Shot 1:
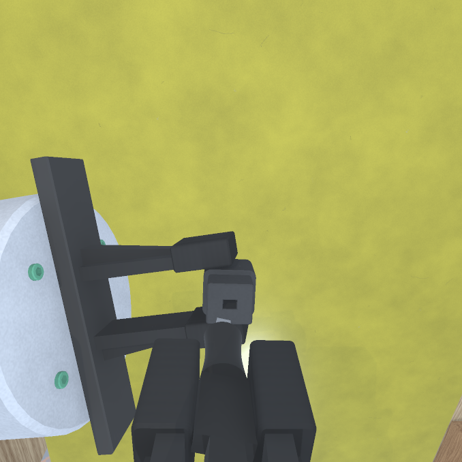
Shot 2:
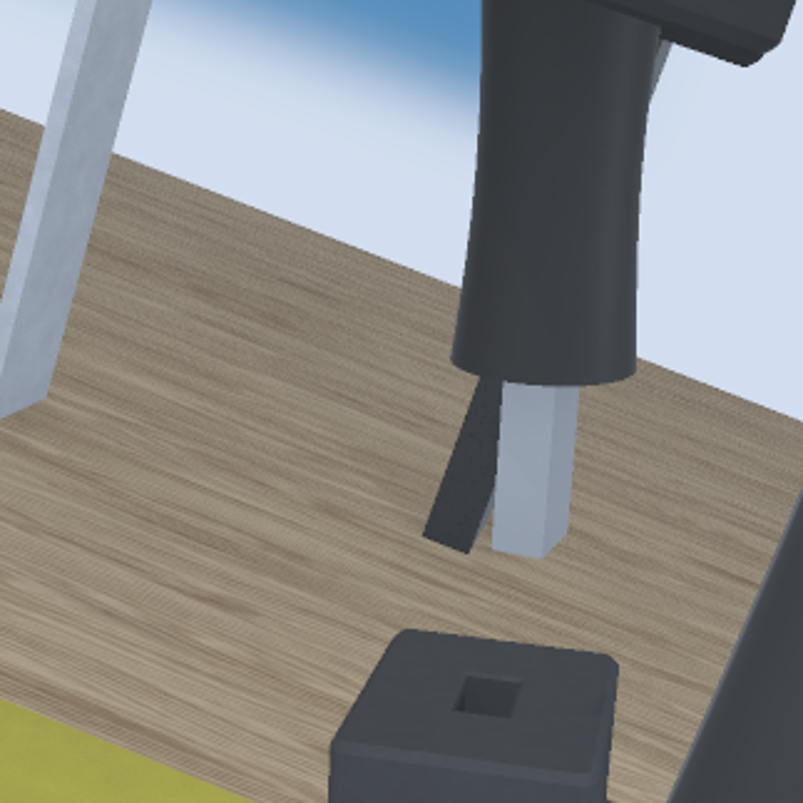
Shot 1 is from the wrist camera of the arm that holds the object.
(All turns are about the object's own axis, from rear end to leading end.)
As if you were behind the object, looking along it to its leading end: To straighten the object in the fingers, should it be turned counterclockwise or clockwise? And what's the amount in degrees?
Counterclockwise, 11 degrees

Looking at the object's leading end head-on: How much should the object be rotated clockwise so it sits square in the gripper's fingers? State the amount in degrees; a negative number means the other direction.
11
